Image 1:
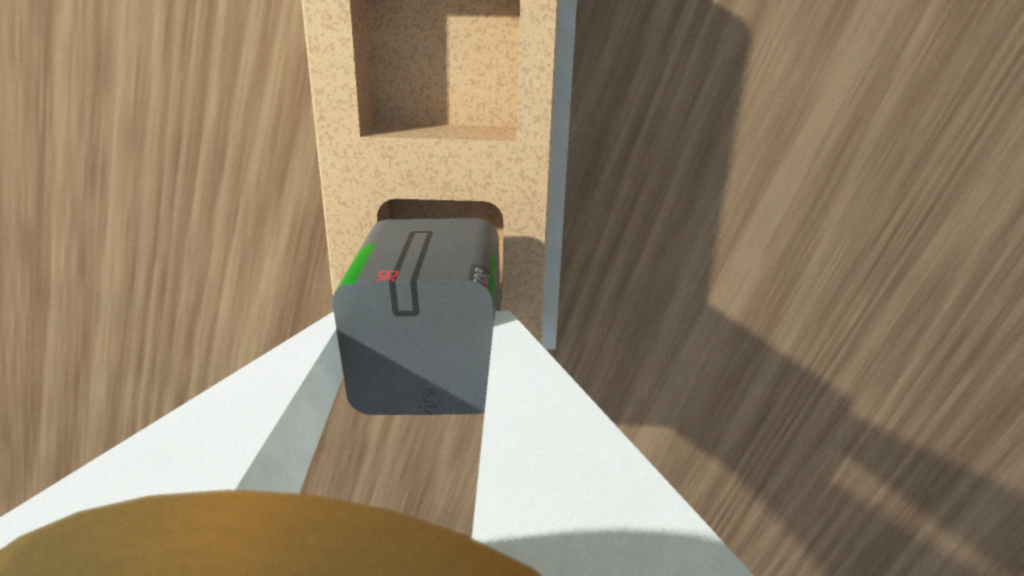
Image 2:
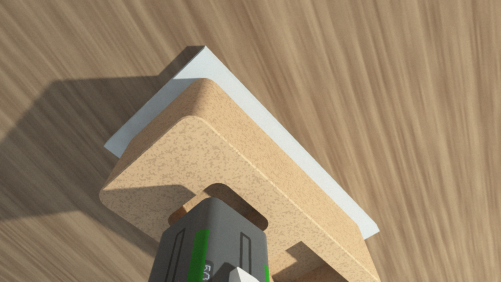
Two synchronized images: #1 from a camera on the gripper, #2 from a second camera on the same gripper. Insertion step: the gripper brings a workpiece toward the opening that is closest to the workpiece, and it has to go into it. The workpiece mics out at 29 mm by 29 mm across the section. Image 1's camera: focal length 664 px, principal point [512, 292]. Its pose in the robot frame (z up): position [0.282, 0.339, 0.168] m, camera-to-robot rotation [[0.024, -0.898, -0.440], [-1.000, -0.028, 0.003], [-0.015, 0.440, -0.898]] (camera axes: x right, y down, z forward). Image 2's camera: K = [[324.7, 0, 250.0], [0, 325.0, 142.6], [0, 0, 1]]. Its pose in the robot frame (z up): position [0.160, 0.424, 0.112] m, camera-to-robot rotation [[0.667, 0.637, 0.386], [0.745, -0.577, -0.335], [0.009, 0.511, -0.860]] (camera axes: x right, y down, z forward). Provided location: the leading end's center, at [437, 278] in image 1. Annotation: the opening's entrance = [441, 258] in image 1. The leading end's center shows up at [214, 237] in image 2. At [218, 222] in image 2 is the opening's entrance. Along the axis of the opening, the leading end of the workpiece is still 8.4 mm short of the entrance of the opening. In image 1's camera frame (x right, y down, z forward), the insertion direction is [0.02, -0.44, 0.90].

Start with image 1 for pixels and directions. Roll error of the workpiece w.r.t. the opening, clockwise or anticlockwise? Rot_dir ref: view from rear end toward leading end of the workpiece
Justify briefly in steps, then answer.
Across its leading end, its midline runs from [374, 279] to [500, 277]
Matched to the opening, that would run from [374, 276] to [500, 280]
So it's rolled about 3° anticlockwise
Answer: Anticlockwise
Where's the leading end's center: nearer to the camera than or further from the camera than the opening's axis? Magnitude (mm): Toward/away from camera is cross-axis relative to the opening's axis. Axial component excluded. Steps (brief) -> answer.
Image 1: leading end at [437, 278], opening at [441, 258]
Image 2: leading end at [214, 237], opening at [218, 222]
Let g be the gap along the axis, d the offset away from image 1's camera, and s the offset to the right in image 1
s ≈ 0.3 mm
In image 1 it looks 4.6 mm out along the axis: 0.41 g + 0.91 d = 4.6
In image 2 it looks 5.3 mm out along the axis: 0.7 g - 0.59 d + 0.39 s = 5.3
Solving: g = 8.5 mm, d = 1.2 mm
Answer: 1.2 mm further
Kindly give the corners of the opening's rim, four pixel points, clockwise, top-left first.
[375, 198], [503, 201], [501, 315], [383, 311]
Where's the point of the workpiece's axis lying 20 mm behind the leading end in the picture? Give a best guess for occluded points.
[425, 320]
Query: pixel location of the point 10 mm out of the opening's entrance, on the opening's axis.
[436, 276]
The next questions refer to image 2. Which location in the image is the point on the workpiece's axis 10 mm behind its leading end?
[211, 260]
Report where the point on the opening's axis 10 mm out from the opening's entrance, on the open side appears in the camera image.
[216, 243]
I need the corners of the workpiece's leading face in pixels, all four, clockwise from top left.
[156, 237], [211, 192], [271, 237], [216, 275]
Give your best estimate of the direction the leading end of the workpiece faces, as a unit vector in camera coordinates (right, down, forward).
[-0.01, -0.51, 0.86]
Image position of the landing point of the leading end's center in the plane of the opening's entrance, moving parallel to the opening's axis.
[216, 220]
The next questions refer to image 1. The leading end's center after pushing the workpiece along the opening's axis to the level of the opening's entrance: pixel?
[441, 263]
